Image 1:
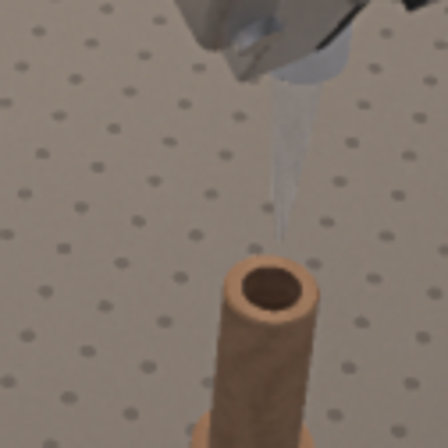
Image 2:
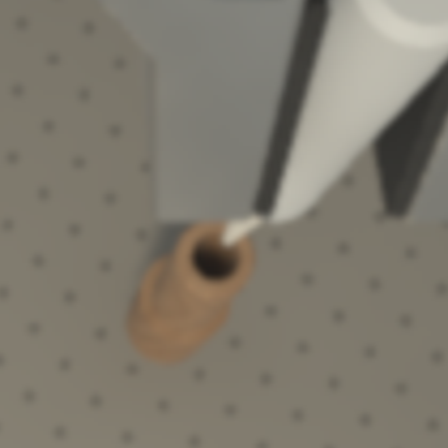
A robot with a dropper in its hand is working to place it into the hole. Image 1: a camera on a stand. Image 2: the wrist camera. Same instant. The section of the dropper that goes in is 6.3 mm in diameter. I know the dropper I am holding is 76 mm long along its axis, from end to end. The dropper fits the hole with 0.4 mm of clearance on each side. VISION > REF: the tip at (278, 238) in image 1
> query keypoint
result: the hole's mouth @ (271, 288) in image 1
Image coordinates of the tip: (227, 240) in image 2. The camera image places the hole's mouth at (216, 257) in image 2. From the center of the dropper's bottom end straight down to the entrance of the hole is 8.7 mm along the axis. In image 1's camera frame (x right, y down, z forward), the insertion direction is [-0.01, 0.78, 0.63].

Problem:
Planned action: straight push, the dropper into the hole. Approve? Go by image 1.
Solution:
Yes. It's lined up and straight, so push it straight in.
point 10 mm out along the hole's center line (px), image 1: (278, 229)
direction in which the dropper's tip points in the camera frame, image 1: [-0.01, 0.78, 0.63]
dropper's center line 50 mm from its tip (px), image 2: (327, 104)
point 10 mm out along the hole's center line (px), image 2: (229, 239)
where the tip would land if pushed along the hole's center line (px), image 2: (216, 255)
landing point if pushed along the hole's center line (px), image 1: (272, 290)
